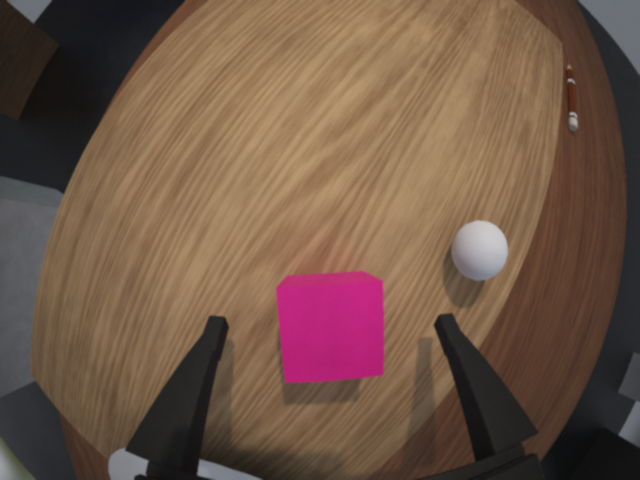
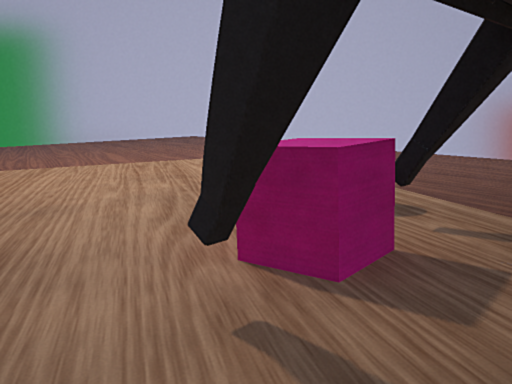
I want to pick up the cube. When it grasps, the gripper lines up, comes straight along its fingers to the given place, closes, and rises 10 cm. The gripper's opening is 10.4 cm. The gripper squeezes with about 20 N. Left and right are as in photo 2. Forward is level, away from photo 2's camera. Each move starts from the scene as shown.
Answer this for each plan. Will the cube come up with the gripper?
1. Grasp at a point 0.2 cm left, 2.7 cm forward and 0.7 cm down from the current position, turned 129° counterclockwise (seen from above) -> No
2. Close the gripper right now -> Yes
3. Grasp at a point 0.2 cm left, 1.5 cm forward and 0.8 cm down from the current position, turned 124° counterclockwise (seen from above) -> No
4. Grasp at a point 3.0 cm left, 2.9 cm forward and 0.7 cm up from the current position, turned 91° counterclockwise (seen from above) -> No
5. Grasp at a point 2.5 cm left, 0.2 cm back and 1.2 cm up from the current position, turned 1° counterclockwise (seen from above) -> Yes
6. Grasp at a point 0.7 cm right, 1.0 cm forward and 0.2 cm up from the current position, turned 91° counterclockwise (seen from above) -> Yes
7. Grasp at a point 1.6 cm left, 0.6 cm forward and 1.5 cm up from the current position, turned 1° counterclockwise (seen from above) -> Yes
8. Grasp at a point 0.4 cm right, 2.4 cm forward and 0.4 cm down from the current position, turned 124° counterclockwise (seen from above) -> No
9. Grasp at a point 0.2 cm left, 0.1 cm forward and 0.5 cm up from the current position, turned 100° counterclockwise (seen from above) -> Yes
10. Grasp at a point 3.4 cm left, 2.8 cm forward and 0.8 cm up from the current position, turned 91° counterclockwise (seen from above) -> No
